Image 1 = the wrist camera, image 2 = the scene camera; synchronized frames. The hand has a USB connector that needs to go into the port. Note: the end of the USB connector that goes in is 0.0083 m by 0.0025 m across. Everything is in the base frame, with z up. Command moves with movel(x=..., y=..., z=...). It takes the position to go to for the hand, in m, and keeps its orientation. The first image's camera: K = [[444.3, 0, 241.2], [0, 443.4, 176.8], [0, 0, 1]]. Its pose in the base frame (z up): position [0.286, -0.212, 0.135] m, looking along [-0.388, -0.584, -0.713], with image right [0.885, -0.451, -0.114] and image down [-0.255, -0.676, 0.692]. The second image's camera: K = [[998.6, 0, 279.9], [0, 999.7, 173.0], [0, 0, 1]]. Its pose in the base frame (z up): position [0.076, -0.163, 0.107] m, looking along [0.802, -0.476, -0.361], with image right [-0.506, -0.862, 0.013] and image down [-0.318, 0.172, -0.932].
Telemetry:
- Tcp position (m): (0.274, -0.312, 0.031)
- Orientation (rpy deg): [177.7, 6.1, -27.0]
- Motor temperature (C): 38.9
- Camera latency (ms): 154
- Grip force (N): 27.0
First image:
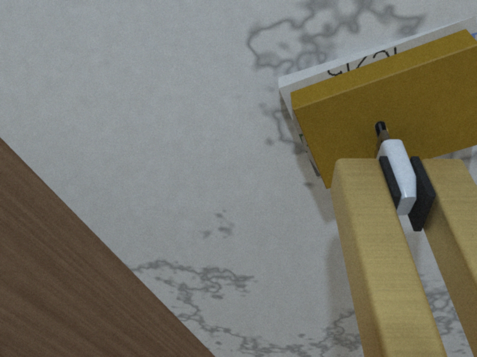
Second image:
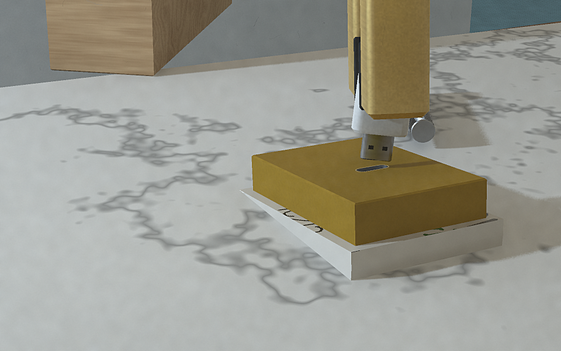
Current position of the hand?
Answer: (0.274, -0.312, 0.031)
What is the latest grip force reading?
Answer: 27.0 N
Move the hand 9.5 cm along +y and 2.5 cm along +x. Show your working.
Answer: Now at (0.274, -0.312, 0.031)
Move by (0.025, 0.095, 0.000)
x: 0.274 + 0.025 = 0.299
y: -0.312 + 0.095 = -0.217
z: 0.031 + 0.000 = 0.031
=> movel(x=0.299, y=-0.217, z=0.031)
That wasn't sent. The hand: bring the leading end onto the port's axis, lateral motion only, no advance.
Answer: movel(x=0.275, y=-0.311, z=0.031)
